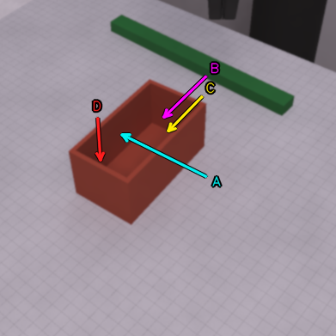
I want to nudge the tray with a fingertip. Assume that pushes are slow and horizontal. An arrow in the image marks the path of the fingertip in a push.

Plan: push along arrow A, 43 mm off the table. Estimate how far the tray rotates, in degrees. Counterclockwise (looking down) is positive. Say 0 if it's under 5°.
-32
